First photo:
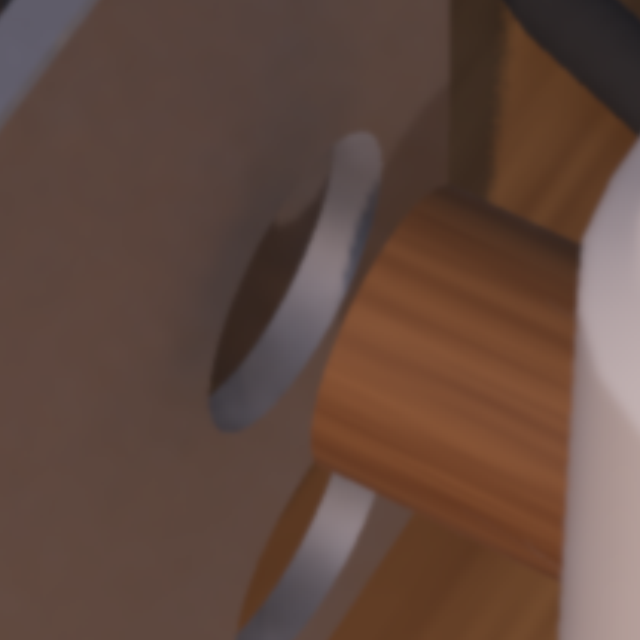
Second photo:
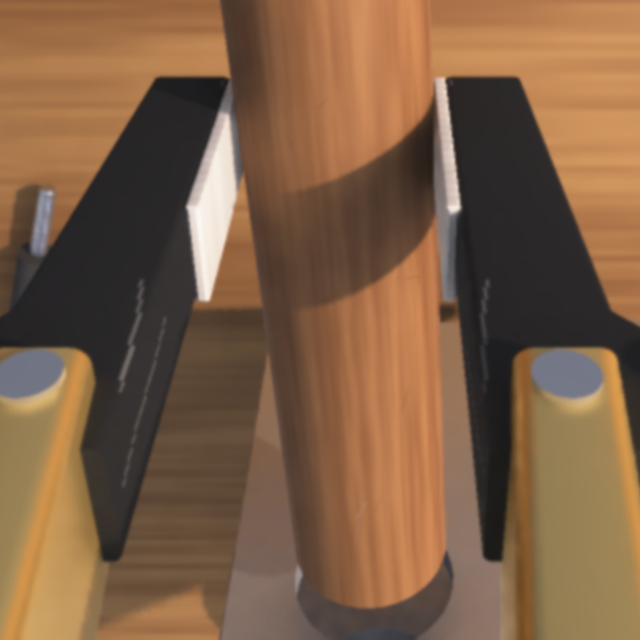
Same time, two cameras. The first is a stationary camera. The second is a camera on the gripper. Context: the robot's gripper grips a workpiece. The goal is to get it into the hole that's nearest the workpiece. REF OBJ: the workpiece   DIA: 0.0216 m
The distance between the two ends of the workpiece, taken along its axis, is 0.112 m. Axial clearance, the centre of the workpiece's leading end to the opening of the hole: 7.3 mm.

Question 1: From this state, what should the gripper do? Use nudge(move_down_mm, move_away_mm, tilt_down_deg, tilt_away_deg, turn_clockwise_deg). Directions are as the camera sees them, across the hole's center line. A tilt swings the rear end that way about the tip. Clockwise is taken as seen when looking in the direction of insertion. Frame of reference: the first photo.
nudge(0.1, -0.3, 1, -1, 0)
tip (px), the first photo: (387, 327)
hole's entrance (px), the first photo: (296, 284)
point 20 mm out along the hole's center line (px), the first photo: (544, 408)
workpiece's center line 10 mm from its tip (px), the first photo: (513, 387)
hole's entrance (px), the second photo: (374, 575)
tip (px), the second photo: (370, 540)
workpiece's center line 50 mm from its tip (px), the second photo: (346, 253)
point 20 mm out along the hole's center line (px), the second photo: (369, 478)
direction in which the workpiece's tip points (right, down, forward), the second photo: [0.05, 0.88, 0.47]
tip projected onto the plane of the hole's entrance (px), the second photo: (372, 574)
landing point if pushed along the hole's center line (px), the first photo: (298, 283)
